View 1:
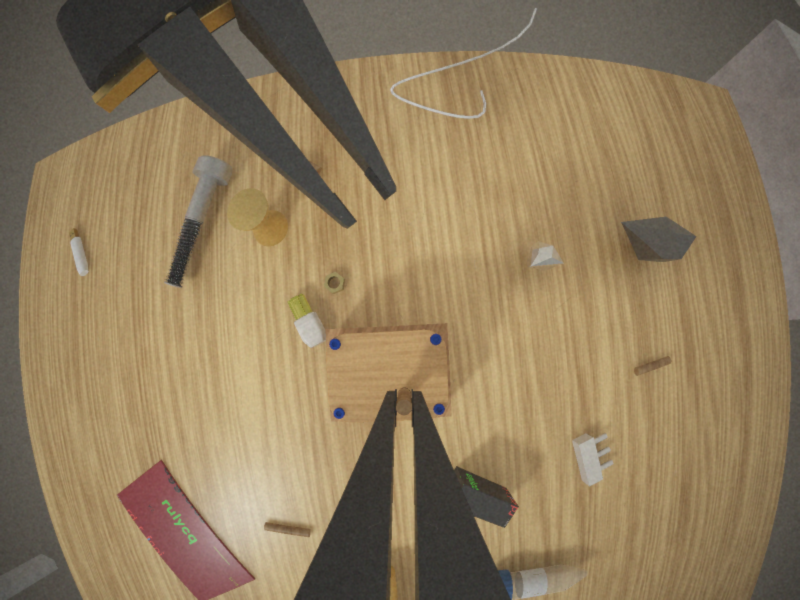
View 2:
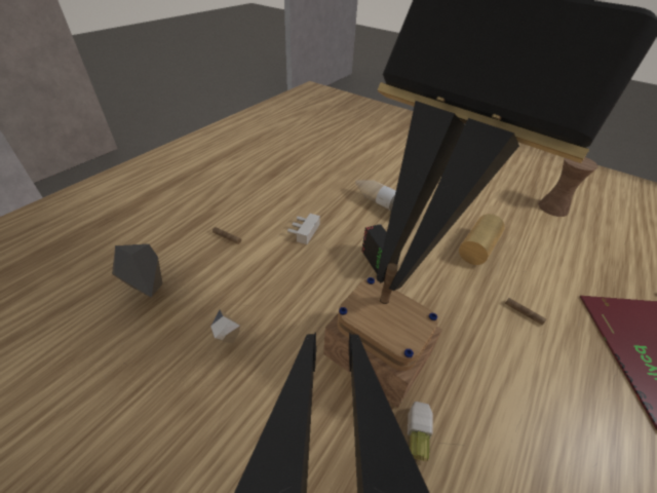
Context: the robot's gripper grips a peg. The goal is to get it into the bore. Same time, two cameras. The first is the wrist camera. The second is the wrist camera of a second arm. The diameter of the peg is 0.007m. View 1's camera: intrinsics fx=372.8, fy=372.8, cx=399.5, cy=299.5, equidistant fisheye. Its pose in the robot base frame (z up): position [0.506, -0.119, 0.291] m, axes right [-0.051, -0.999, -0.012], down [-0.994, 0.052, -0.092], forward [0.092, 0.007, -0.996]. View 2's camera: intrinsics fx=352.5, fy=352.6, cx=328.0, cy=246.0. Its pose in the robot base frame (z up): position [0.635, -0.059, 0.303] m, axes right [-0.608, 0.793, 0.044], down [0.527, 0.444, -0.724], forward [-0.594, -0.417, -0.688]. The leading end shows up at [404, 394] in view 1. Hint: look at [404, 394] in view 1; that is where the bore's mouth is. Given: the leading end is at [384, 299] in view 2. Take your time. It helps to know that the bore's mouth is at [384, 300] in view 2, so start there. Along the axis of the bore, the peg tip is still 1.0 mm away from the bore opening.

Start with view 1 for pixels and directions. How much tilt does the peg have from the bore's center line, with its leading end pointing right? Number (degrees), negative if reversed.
0
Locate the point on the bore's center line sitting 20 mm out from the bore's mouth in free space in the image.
[404, 400]
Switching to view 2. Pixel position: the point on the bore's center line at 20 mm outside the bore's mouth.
[388, 282]
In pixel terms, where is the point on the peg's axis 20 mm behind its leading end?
[389, 281]
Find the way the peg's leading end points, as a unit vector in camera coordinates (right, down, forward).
[-0.04, 0.72, 0.69]
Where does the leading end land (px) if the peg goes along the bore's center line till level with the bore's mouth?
[384, 300]
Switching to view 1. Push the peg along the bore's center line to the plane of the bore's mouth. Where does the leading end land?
[404, 394]
